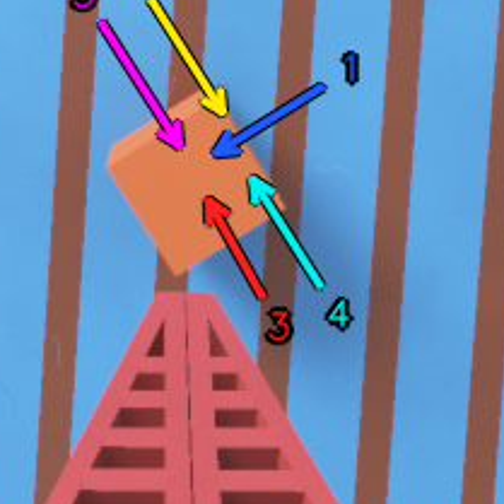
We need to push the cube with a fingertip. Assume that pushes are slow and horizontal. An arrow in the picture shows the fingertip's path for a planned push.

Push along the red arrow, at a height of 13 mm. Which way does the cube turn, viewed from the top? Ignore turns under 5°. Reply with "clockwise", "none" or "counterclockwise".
none
